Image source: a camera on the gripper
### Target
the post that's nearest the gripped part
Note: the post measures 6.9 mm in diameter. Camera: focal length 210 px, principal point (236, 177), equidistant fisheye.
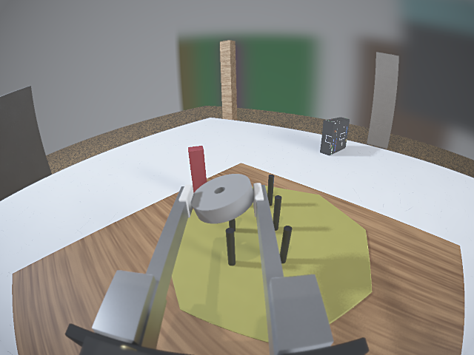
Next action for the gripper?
Swing the gripped part's rear end 16° right, pivoting on its lower end. Move the gripped part 2 mm right and 7 mm to the far side. Then guide it straight on.
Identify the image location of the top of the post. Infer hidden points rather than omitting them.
(229, 230)
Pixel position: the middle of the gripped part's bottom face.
(225, 203)
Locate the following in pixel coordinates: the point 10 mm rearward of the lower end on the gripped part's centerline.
(220, 191)
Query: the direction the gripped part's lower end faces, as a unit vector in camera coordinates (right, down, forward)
[0.31, 0.85, 0.44]
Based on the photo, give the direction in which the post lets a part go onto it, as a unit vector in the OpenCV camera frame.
[0.02, 0.89, 0.46]
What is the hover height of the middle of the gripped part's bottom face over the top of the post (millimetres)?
31 mm
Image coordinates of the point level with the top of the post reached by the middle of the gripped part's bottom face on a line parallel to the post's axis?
(227, 236)
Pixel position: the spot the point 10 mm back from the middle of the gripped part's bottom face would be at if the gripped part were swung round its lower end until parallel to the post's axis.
(224, 190)
